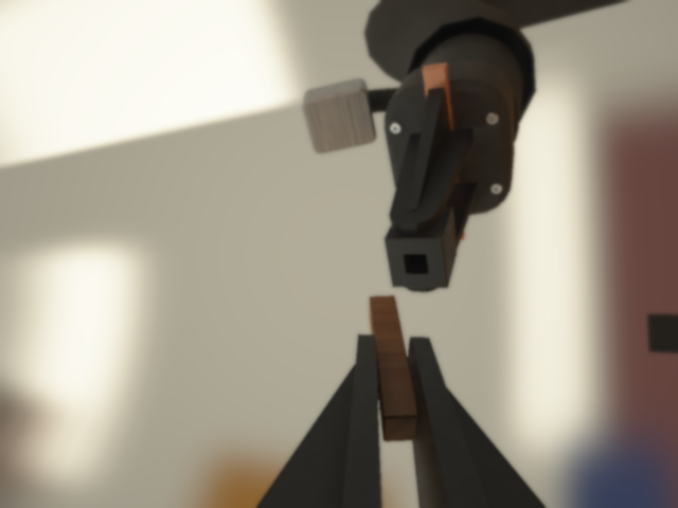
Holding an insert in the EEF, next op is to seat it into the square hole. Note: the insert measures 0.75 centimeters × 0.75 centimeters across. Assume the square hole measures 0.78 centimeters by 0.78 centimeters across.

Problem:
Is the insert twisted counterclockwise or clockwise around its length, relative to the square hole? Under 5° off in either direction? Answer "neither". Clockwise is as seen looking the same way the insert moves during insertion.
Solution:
clockwise

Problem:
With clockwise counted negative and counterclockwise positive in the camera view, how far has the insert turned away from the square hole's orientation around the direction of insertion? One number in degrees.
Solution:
-9°

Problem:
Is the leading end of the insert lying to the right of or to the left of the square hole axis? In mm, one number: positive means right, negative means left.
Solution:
-5.0

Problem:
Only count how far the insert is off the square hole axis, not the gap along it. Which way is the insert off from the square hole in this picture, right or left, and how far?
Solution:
Left, 5.0 mm

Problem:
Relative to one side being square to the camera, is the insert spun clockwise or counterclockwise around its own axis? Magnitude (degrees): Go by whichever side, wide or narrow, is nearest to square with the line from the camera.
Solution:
8° clockwise

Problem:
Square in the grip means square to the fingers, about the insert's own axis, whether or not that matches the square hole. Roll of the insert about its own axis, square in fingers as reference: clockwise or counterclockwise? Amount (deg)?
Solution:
2° counterclockwise

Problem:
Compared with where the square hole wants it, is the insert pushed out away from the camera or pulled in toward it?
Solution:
Pulled in

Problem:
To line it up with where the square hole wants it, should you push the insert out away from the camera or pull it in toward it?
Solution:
Push out

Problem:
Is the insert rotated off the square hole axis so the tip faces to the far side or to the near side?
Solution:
far side

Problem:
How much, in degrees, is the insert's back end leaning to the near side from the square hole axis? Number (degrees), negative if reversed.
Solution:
9

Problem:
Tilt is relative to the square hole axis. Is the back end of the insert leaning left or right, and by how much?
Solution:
Right, 18°

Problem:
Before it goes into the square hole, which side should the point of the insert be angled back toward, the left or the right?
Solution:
It should be angled back toward the right.
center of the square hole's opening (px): [415, 264]
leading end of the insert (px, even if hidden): [381, 305]
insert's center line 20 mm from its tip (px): [388, 350]
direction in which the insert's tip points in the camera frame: [-0.02, -0.47, 0.88]
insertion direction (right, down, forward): [0.31, -0.51, 0.80]
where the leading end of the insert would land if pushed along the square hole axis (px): [404, 253]
